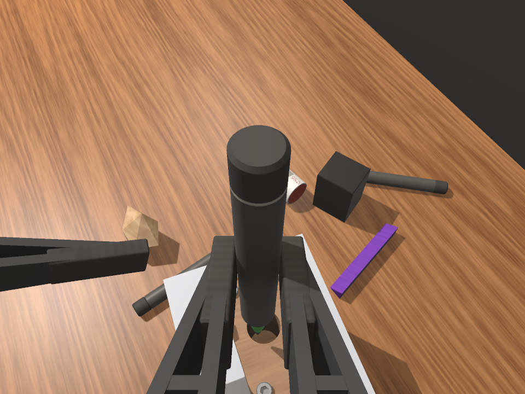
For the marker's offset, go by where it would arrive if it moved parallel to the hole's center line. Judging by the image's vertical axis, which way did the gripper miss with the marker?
Down

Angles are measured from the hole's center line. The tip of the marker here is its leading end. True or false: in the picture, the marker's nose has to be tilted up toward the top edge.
True

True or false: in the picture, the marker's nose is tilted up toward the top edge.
False

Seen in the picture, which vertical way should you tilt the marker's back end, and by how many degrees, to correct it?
Down, 2°

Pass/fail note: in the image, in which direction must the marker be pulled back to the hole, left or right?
Right

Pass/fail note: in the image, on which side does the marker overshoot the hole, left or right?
Left
